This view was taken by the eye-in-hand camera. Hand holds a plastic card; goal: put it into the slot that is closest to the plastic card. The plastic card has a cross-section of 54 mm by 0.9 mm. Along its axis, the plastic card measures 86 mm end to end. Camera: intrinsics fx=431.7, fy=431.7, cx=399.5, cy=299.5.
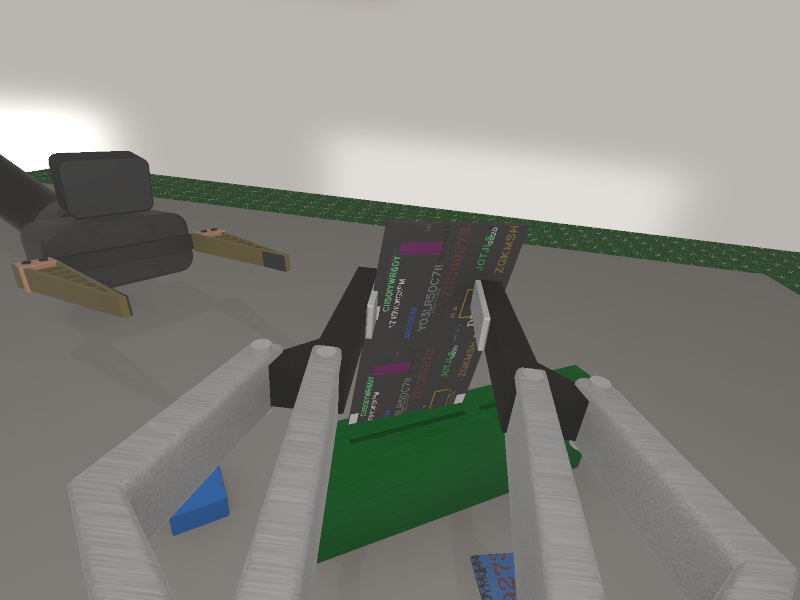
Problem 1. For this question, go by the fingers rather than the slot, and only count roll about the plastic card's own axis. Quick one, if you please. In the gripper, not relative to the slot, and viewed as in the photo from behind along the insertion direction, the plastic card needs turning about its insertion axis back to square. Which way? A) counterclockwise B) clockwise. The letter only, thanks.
B

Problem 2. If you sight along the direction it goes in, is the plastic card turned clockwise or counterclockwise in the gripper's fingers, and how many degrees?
Counterclockwise, 28 degrees

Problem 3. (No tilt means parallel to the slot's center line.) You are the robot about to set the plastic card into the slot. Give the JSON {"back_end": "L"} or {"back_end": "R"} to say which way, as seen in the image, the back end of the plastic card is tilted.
{"back_end": "R"}

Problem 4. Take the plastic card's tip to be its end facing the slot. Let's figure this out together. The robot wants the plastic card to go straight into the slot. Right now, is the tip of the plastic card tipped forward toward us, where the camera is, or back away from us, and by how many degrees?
Back away from us, 5 degrees.

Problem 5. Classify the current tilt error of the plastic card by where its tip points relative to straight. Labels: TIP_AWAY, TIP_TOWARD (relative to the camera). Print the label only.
TIP_AWAY

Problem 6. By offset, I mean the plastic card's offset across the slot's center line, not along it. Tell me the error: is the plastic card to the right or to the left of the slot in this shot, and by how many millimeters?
To the left, 1.6 millimeters

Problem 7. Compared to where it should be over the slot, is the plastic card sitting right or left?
left

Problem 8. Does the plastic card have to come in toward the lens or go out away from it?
out

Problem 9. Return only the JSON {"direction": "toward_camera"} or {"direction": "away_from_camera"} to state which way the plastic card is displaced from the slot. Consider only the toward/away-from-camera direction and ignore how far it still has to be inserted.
{"direction": "toward_camera"}
